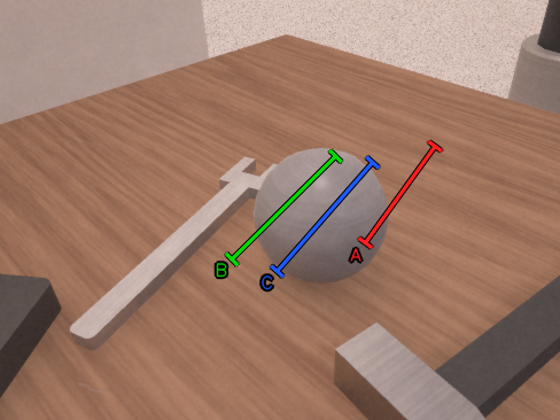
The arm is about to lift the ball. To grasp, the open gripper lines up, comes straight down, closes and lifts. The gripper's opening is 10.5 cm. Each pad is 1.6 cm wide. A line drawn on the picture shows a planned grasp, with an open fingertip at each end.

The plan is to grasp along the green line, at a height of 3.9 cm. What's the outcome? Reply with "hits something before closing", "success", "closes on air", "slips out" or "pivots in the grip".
success
